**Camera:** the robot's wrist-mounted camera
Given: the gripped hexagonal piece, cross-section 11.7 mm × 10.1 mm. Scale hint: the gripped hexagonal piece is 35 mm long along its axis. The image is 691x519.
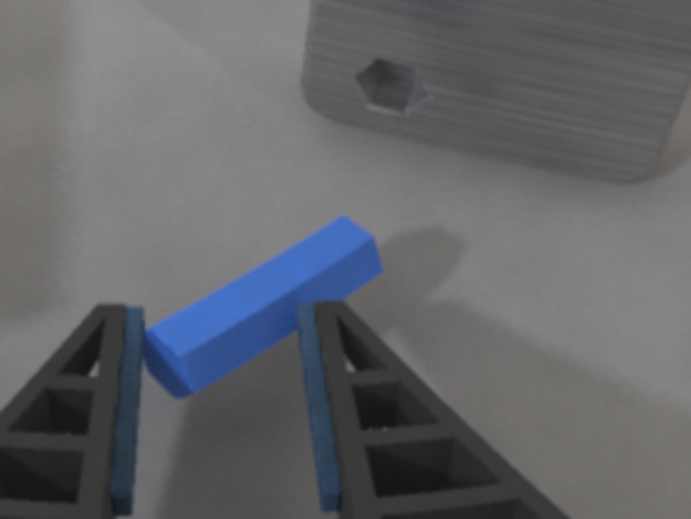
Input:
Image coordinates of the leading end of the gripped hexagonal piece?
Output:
(354, 248)
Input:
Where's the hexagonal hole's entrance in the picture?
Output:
(390, 88)
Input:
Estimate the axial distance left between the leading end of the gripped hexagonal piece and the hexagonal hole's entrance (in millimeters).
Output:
34.0 mm
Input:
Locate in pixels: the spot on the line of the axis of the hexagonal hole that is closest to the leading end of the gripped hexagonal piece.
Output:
(335, 239)
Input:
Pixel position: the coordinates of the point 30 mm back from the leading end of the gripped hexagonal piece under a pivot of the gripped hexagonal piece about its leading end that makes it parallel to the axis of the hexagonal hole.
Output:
(290, 418)
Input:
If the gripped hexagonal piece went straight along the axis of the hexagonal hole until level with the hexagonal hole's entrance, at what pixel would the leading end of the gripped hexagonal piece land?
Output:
(407, 96)
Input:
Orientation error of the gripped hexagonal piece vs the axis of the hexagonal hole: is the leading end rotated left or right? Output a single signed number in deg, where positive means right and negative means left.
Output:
29
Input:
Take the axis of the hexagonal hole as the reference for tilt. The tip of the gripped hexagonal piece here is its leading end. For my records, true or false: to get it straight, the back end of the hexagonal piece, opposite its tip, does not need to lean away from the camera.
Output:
False
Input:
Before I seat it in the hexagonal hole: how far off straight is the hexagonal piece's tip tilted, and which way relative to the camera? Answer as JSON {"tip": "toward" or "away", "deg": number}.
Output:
{"tip": "away", "deg": 4}
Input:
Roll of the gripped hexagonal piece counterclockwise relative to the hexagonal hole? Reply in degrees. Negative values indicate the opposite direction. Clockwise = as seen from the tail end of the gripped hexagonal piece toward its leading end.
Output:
2
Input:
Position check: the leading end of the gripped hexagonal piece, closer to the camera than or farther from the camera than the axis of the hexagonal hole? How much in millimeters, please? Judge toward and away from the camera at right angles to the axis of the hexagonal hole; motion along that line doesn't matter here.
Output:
Farther, 0.6 mm
